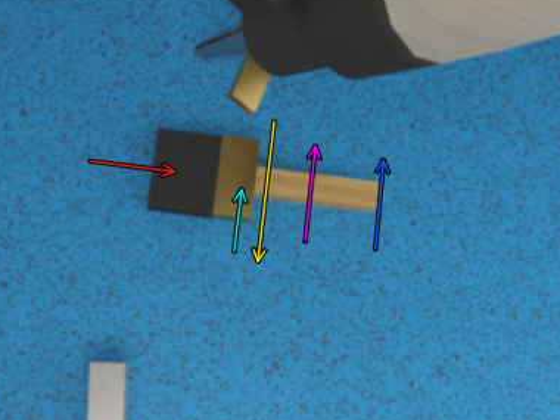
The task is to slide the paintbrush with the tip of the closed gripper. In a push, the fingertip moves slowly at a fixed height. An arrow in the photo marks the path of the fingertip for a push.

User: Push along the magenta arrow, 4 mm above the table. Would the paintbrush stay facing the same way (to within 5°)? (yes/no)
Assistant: no
